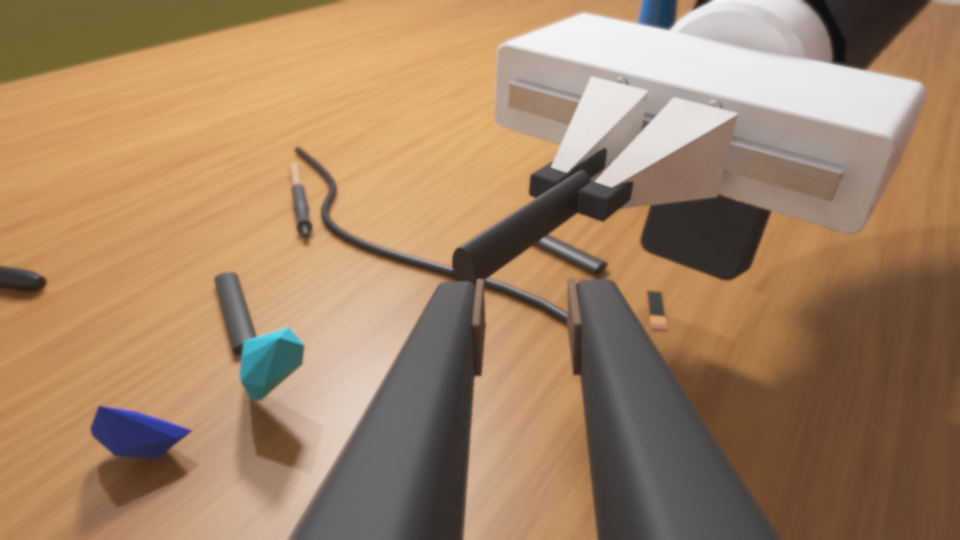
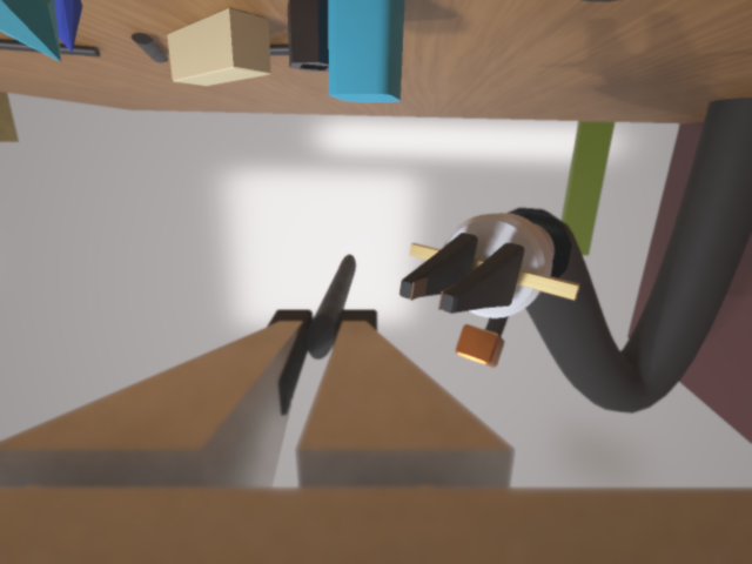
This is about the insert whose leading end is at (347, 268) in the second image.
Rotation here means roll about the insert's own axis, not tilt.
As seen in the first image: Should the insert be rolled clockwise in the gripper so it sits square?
Yes
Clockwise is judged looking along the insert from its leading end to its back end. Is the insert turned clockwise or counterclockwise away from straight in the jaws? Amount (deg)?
12° counterclockwise
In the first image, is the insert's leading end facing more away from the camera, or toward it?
Toward
